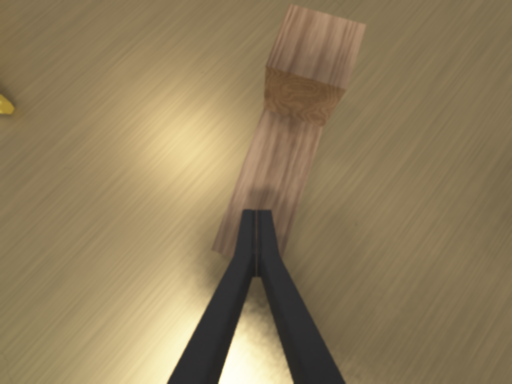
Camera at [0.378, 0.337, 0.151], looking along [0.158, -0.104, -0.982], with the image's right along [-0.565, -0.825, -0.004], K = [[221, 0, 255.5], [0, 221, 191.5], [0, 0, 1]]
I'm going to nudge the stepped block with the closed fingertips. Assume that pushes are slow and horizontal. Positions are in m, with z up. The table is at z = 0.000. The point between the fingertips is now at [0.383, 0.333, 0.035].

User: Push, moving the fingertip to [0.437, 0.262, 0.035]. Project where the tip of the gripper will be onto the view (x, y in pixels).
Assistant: [305, 77]

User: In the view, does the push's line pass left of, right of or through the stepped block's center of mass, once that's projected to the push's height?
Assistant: Through it

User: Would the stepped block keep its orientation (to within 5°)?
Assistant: Yes.
